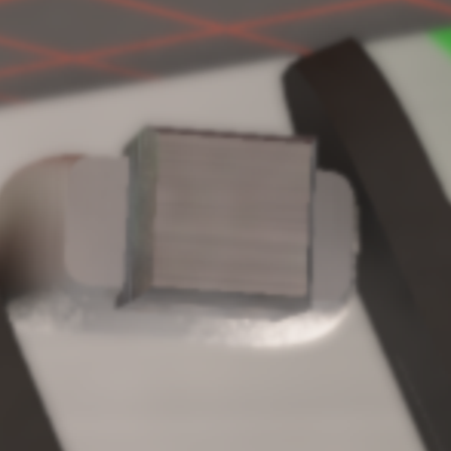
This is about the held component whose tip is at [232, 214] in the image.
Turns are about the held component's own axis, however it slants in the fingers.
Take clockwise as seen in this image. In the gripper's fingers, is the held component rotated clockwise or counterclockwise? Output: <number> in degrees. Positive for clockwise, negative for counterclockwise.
26
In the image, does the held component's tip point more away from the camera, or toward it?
Toward
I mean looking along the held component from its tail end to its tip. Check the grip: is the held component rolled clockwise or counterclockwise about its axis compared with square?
Counterclockwise
